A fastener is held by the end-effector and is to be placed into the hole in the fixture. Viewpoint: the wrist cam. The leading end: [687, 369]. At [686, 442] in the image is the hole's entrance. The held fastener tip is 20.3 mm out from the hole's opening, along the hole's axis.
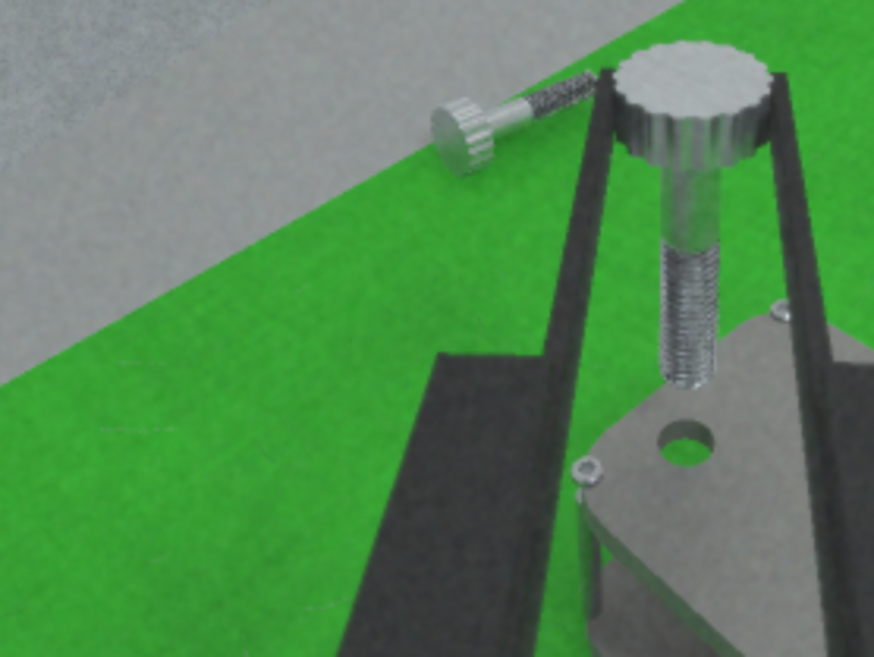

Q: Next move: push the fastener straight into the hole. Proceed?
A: Yes. It's lined up and straight, so guide it straight in.
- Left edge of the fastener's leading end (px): [659, 368]
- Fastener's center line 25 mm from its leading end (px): [689, 271]
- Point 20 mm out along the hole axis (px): [687, 370]
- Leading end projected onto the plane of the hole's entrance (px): [686, 442]
